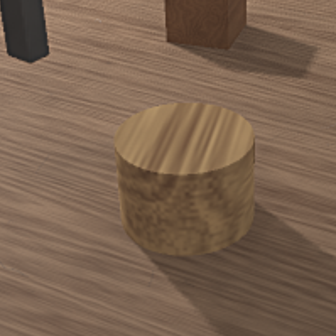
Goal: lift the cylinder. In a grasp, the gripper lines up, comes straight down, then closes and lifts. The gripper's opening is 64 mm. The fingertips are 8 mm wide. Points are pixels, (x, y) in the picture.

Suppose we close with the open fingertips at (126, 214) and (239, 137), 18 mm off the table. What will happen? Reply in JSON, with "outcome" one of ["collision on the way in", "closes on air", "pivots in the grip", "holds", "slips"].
{"outcome": "holds"}
